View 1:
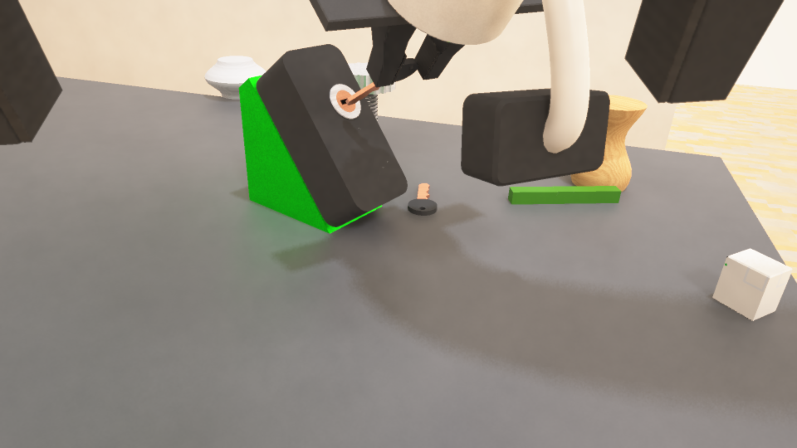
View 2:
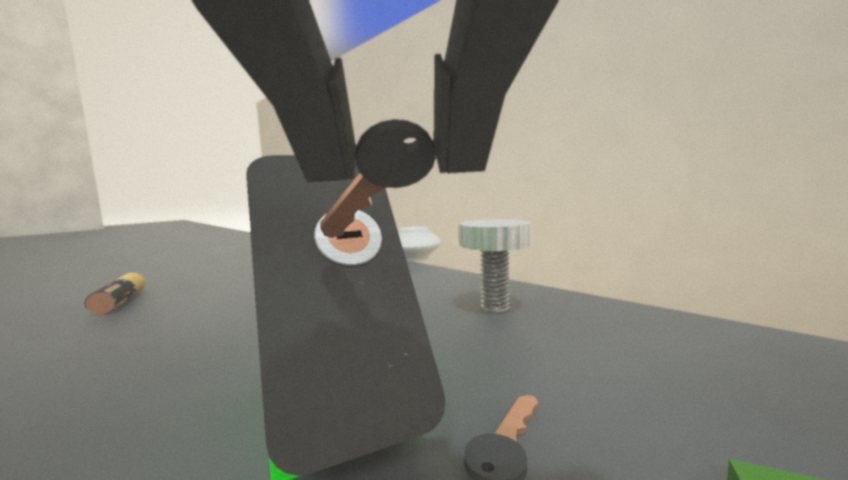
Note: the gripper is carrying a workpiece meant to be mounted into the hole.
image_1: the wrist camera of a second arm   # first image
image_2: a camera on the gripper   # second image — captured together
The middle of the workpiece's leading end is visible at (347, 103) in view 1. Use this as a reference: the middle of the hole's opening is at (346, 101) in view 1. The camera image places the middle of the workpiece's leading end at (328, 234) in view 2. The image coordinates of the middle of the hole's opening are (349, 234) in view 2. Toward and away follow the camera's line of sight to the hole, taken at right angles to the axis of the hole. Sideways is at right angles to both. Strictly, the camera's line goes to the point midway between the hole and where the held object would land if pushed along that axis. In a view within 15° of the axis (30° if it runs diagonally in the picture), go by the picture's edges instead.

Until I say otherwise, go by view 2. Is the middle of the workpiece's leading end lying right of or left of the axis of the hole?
left

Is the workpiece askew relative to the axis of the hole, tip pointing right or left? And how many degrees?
left, 20°

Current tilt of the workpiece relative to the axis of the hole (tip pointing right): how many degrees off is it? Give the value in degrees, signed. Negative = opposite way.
-20

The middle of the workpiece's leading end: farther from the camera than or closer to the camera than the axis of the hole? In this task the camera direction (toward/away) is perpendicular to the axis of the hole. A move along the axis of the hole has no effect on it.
closer

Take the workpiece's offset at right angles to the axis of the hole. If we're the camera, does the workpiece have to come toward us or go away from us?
away from us

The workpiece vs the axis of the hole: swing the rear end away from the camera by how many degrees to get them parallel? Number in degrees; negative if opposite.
-8

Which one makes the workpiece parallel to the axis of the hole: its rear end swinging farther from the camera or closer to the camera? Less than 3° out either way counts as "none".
closer

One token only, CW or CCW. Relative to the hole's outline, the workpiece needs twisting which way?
CCW
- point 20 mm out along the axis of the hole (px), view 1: (367, 85)
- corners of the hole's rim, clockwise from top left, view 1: (339, 100), (349, 97), (352, 101), (342, 104)
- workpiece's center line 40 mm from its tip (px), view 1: (407, 66)
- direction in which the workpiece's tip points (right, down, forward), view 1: [-0.83, 0.41, 0.38]
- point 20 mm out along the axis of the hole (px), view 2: (358, 198)
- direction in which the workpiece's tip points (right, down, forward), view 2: [-0.61, 0.50, 0.61]
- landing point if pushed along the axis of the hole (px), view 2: (326, 246)
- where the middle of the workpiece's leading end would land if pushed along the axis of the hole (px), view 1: (339, 109)

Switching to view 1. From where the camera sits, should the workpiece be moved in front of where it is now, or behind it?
behind

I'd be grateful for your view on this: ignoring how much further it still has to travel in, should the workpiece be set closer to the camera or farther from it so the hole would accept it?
farther
